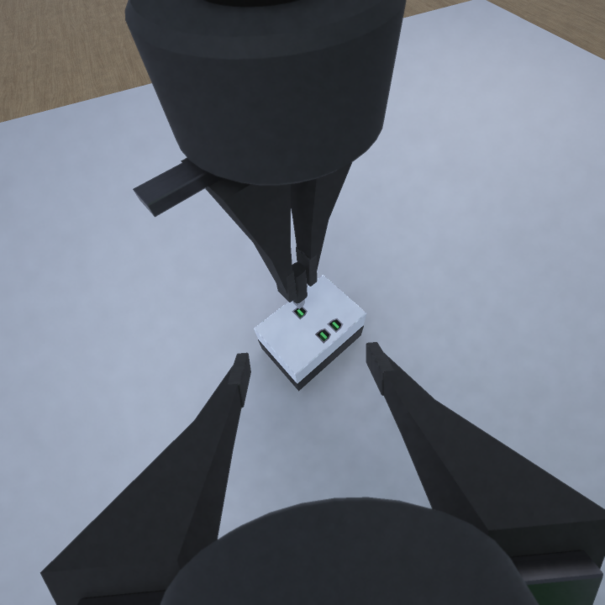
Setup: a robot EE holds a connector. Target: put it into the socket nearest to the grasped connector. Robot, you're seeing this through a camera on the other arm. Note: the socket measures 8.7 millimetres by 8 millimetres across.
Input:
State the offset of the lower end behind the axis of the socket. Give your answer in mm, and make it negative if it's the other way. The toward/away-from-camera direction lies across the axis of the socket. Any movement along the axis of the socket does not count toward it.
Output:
0

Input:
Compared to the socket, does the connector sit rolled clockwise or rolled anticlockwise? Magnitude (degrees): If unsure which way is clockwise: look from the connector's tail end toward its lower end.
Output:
Can't tell exactly from this view: probably between 6.0 degrees clockwise and 23.0 degrees anticlockwise. A closer look or another angle would help.

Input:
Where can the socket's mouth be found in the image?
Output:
(300, 311)

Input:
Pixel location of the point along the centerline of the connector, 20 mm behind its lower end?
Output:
(298, 291)

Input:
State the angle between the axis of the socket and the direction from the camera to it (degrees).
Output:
27.6

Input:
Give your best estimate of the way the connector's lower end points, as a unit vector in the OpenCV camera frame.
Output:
[0.04, 0.49, 0.87]

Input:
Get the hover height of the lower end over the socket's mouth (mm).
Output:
15

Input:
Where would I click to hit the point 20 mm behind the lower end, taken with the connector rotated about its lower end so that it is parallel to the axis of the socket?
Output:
(298, 291)
